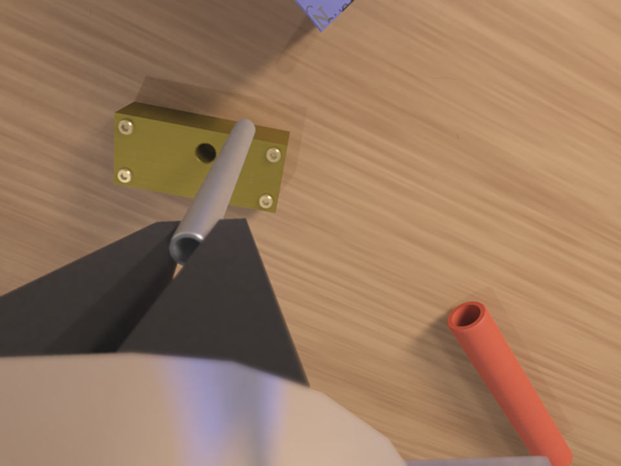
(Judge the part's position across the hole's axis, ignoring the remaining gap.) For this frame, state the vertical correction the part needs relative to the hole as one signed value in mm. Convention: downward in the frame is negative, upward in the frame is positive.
-15.6 mm
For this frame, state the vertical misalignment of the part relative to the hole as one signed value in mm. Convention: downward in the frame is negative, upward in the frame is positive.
+15.6 mm
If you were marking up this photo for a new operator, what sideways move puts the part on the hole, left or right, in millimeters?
Left, 21.2 mm
